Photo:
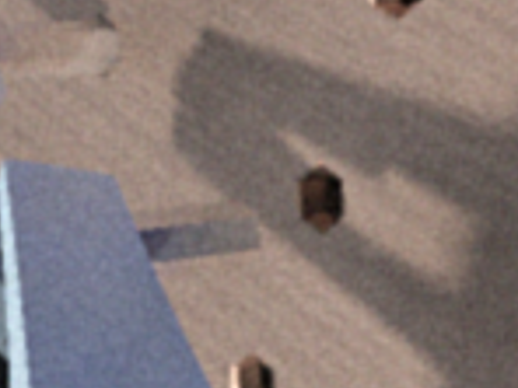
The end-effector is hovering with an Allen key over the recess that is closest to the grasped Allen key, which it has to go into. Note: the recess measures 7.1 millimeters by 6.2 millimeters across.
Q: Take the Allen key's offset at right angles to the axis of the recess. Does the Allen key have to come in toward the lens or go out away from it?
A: out

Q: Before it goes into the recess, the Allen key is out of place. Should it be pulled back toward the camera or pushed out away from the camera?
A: Pushed out

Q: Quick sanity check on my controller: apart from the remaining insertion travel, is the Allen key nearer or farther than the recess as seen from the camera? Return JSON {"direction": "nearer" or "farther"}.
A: {"direction": "nearer"}

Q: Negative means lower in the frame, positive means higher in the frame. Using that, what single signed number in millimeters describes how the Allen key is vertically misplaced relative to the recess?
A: -2.5 mm

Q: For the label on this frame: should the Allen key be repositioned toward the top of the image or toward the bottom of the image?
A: Top
